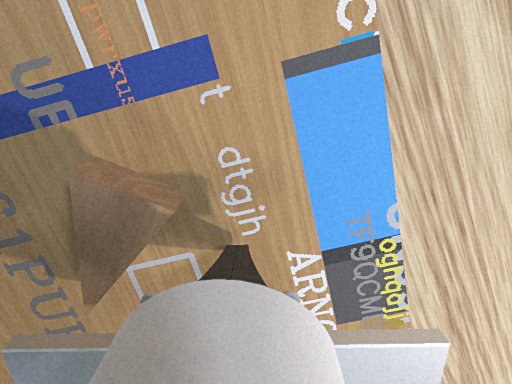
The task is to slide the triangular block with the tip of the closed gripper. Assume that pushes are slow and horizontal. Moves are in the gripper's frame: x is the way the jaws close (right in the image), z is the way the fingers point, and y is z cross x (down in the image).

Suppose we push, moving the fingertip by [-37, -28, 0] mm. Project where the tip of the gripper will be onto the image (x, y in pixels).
[147, 197]

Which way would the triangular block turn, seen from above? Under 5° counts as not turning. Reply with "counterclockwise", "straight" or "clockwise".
counterclockwise

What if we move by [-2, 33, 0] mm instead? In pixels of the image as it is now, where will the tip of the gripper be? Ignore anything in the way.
[236, 311]

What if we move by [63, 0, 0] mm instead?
[379, 250]

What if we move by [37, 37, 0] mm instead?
[317, 317]
